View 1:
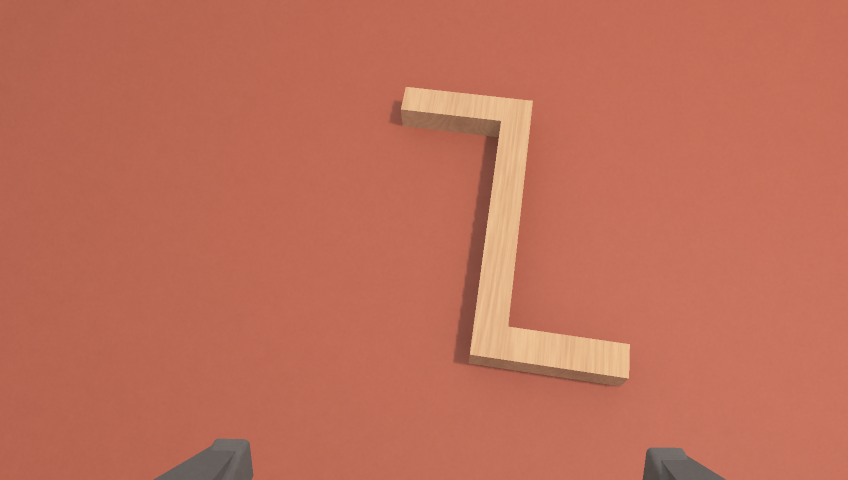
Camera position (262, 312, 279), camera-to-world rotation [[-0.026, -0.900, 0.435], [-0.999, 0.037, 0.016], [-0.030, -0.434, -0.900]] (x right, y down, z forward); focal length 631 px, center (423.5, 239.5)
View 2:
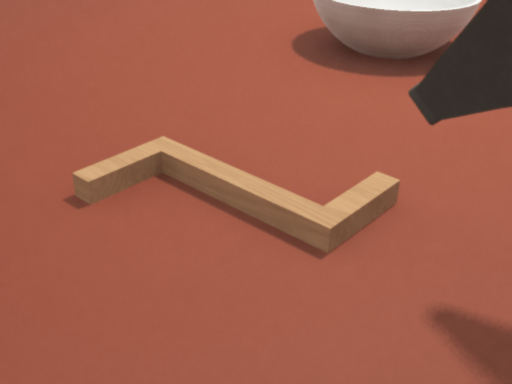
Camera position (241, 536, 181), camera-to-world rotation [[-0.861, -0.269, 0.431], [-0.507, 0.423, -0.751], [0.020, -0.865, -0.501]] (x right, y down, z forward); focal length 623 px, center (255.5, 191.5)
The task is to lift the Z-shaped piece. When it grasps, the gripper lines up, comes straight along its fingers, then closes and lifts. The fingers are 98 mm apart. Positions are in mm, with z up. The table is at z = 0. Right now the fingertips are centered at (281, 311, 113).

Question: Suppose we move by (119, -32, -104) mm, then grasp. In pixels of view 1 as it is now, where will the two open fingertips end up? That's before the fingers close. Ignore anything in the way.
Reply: (400, 222) and (605, 224)

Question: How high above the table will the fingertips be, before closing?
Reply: 9 mm

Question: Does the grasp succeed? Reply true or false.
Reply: true

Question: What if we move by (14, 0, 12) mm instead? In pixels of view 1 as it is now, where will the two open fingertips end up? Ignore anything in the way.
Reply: (243, 392) and (647, 399)

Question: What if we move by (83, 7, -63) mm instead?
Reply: (298, 259) and (544, 261)

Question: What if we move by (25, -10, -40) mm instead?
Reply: (321, 392) and (624, 397)

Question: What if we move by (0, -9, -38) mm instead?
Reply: (316, 472) and (639, 479)

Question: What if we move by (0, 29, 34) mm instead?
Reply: (66, 442) and (545, 452)

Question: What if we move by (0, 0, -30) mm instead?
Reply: (280, 470) and (613, 478)
